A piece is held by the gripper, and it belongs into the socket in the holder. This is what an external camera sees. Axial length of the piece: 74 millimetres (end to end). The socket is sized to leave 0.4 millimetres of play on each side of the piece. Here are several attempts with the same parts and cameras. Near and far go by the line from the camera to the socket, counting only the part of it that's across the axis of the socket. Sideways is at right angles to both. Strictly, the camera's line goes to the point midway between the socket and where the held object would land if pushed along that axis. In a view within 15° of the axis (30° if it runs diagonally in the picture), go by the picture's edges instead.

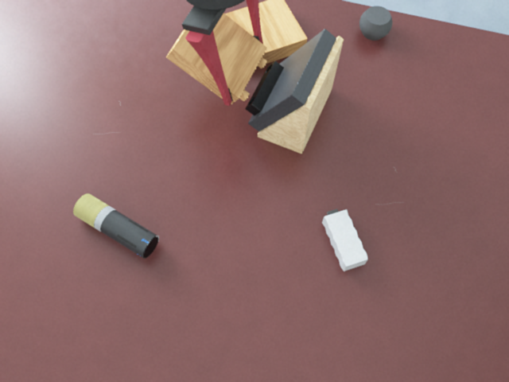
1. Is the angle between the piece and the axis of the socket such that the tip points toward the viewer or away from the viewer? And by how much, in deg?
0 deg
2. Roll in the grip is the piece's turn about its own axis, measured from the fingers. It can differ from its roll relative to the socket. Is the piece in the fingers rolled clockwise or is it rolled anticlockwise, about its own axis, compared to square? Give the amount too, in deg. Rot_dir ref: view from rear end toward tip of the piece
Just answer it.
0 deg
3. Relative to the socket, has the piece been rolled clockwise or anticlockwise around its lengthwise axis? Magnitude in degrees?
0 deg
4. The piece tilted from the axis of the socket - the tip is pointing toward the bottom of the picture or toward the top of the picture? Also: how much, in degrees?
0 deg

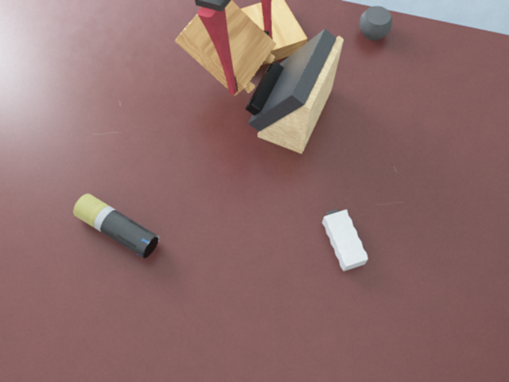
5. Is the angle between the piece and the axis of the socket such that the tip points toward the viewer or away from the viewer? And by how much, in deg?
Toward, 3 deg
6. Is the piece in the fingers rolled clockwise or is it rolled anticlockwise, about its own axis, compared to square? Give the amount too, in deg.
0 deg
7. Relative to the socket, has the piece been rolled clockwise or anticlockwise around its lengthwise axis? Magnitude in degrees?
Anticlockwise, 3 deg
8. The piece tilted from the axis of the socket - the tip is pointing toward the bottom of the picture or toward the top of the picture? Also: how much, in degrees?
Down, 5 deg

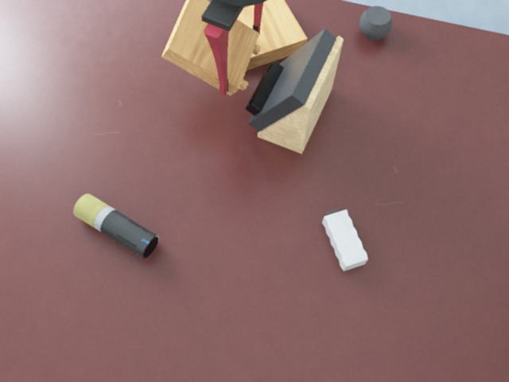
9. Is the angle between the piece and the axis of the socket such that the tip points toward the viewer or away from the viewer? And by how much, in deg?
Away, 5 deg
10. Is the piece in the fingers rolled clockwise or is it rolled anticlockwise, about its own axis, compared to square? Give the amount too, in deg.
0 deg
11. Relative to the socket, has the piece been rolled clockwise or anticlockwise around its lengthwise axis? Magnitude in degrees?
0 deg
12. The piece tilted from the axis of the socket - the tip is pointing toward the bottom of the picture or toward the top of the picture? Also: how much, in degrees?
Up, 7 deg

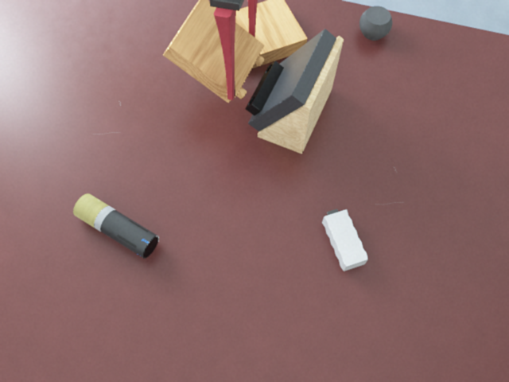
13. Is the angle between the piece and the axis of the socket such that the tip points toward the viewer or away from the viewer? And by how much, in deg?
0 deg
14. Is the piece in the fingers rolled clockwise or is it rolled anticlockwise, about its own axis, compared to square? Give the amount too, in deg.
Clockwise, 15 deg
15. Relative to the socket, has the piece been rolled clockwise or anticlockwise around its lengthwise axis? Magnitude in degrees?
0 deg
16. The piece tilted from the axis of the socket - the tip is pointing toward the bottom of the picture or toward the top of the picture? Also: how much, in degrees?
0 deg

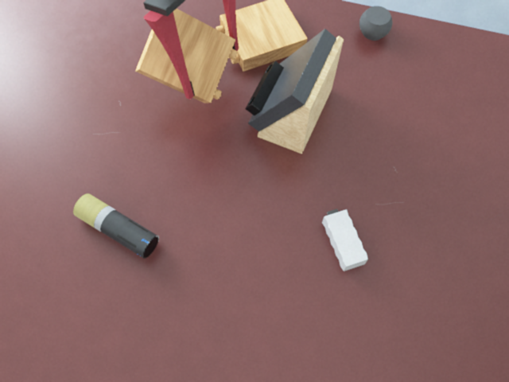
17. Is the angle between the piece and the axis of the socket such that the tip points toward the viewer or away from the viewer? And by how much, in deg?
Away, 8 deg
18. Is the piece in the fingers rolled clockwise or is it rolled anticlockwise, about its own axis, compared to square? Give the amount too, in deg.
Clockwise, 18 deg
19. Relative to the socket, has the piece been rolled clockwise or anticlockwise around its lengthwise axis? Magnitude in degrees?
Clockwise, 18 deg
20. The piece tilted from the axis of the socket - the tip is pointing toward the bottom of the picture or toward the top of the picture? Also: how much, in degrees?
Up, 10 deg

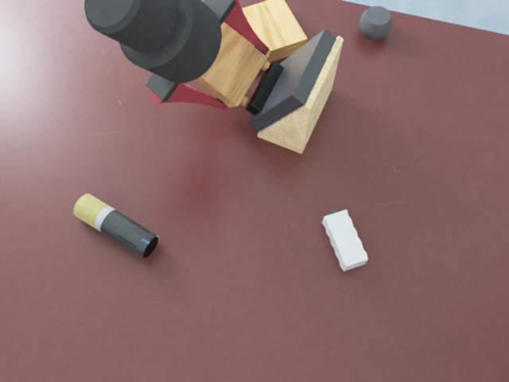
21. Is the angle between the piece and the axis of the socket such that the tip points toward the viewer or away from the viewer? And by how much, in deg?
Away, 7 deg
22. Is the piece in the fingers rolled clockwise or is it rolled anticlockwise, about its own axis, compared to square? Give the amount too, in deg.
Anticlockwise, 24 deg
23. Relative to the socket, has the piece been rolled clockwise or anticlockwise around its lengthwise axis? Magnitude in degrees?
Clockwise, 14 deg
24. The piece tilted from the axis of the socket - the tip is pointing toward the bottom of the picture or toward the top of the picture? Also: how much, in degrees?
Down, 2 deg

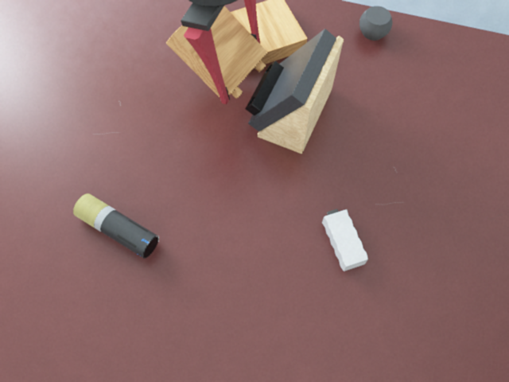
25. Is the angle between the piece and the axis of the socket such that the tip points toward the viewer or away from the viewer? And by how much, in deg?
Toward, 6 deg
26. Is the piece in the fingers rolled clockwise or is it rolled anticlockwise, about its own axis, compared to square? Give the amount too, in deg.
0 deg
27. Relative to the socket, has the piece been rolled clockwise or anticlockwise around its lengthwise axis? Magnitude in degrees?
Anticlockwise, 1 deg
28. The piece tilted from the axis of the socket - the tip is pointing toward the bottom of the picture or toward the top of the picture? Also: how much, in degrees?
Down, 9 deg

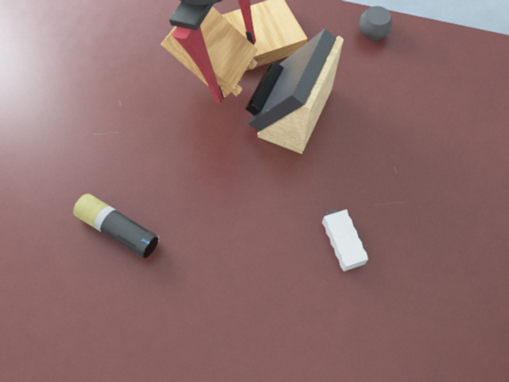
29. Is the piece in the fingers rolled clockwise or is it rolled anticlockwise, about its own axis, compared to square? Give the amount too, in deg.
Anticlockwise, 13 deg
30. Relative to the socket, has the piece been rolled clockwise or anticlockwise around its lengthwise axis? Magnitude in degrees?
Anticlockwise, 13 deg
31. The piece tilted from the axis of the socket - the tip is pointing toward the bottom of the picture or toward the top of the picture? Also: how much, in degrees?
Down, 5 deg
